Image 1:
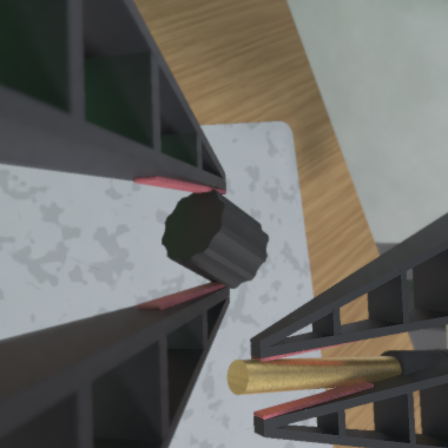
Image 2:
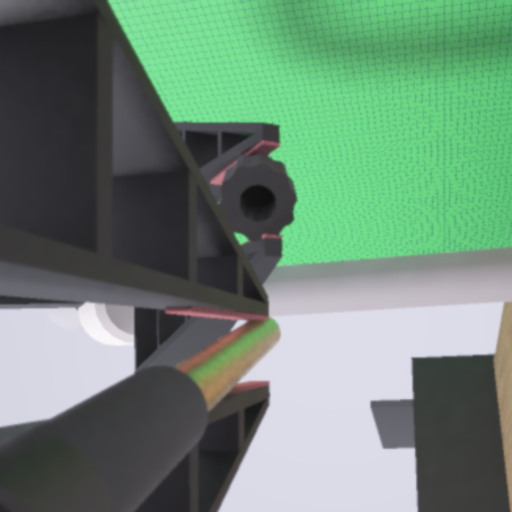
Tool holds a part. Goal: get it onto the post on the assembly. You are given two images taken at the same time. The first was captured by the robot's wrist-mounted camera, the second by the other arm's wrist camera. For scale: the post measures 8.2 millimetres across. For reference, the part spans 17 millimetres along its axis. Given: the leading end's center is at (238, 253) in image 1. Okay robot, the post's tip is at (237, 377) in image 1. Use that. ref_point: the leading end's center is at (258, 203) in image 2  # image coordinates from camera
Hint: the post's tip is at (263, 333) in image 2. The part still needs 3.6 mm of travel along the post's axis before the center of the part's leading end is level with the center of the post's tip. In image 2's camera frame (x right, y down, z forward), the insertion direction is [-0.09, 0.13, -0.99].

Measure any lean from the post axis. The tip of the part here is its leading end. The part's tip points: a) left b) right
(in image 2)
b
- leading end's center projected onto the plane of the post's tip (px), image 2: (254, 202)
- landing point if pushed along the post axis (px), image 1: (249, 255)
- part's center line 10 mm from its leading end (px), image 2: (258, 194)

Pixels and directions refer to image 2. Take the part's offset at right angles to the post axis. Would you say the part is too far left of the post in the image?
Yes

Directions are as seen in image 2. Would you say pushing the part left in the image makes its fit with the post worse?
Yes
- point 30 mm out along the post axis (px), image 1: (122, 383)

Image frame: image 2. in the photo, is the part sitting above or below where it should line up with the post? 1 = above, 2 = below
1

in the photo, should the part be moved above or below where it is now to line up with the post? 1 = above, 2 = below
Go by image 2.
2

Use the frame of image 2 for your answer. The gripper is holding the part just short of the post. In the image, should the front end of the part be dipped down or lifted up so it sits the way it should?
up
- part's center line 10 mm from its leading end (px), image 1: (212, 236)
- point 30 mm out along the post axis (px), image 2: (284, 316)

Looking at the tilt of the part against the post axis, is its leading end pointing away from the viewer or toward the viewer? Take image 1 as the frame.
away
